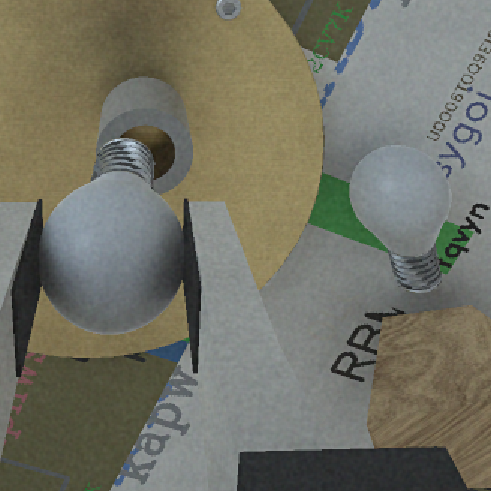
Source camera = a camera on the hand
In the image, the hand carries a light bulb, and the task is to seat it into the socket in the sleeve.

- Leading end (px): [125, 161]
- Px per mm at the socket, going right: 4.7
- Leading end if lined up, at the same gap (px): [145, 171]
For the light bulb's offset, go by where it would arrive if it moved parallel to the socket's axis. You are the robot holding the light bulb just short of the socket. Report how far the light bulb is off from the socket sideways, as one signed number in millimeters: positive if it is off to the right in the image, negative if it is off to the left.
-4.0 mm
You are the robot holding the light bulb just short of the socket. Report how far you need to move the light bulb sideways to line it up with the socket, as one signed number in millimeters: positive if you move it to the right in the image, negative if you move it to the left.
+4.0 mm
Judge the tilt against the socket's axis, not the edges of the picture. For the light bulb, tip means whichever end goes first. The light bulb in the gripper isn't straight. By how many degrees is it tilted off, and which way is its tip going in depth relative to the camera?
7°, tip toward the camera
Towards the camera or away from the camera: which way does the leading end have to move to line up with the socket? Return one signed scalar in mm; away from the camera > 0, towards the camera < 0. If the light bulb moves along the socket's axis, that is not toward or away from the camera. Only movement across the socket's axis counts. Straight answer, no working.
2.3
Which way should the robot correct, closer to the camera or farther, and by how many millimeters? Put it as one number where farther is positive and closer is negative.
+2.3 mm
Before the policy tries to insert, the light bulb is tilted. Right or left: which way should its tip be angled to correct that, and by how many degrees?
Left, 3 degrees
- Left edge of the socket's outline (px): [113, 153]
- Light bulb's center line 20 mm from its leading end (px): [116, 227]
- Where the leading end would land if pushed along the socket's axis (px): [125, 143]
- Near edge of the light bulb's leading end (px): [125, 136]
